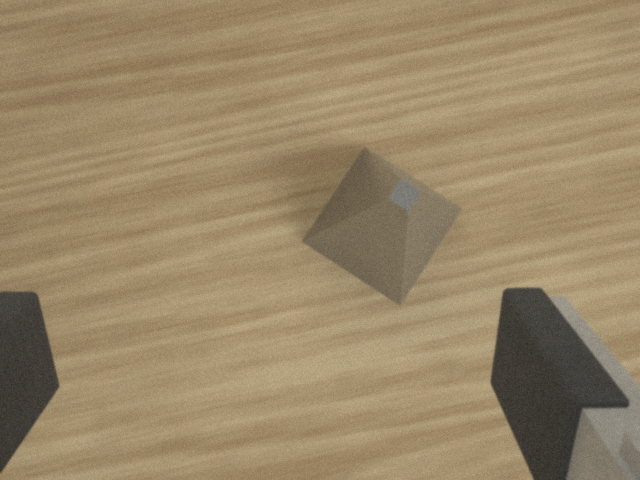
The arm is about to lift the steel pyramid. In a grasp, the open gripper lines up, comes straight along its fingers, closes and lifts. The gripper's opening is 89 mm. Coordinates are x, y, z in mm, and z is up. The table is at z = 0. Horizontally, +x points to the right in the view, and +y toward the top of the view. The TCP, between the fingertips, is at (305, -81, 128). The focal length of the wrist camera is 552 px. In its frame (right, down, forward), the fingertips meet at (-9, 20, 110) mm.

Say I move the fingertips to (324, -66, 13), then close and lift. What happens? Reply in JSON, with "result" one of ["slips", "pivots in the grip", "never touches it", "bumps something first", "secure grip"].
{"result": "slips"}
